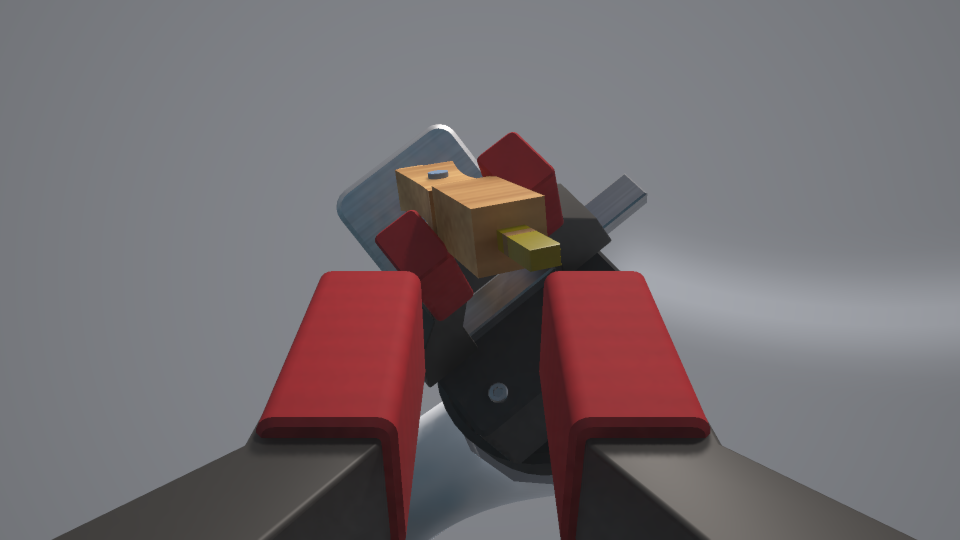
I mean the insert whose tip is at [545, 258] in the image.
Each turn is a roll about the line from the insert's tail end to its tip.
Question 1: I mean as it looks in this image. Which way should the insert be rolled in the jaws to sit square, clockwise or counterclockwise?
Counterclockwise
